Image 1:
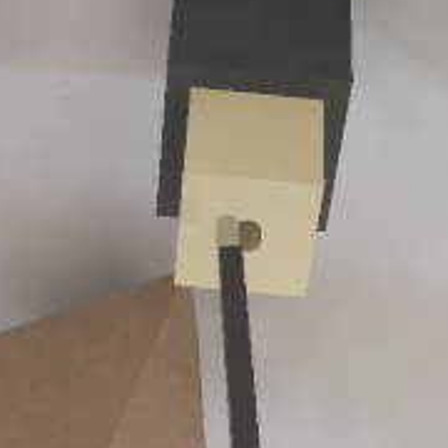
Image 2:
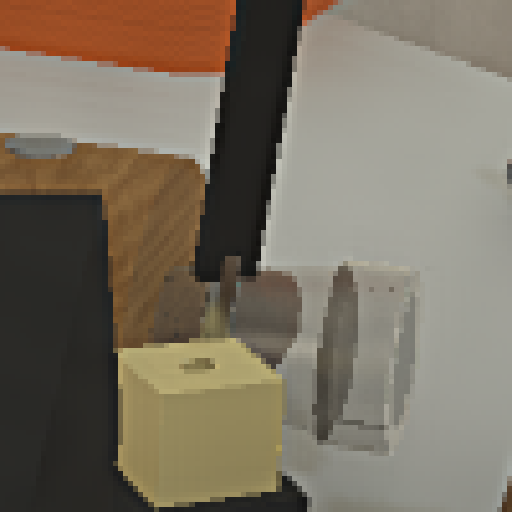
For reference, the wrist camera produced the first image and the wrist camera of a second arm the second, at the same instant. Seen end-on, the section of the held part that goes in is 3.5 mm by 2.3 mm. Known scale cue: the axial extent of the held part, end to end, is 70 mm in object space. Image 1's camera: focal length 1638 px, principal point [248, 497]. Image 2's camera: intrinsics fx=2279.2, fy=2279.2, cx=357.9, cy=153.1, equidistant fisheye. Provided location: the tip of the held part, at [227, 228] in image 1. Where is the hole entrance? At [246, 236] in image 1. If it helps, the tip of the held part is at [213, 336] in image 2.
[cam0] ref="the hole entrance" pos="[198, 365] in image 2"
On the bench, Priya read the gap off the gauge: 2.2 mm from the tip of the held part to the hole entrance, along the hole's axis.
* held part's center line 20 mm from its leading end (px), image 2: [243, 164]
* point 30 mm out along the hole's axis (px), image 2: [213, 95]
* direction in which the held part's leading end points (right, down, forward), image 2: [-0.18, 0.93, 0.31]
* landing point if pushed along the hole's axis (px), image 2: [212, 355]
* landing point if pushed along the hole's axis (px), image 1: [228, 213]
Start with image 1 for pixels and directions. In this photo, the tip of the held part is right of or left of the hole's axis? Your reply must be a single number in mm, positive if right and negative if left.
-1.9
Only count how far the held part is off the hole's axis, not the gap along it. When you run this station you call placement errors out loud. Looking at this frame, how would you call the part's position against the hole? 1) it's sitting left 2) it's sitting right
1
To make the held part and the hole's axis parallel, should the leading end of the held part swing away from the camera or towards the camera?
towards
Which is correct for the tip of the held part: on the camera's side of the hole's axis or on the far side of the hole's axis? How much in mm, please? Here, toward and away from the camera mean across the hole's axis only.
2.8 mm to the camera's side
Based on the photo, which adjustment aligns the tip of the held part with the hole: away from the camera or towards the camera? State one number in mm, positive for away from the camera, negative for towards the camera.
2.8
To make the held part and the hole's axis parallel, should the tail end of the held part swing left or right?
left
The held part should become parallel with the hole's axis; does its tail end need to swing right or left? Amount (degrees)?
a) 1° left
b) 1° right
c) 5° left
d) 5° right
c
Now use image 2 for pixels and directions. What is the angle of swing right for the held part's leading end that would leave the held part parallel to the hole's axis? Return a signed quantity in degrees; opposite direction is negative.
6
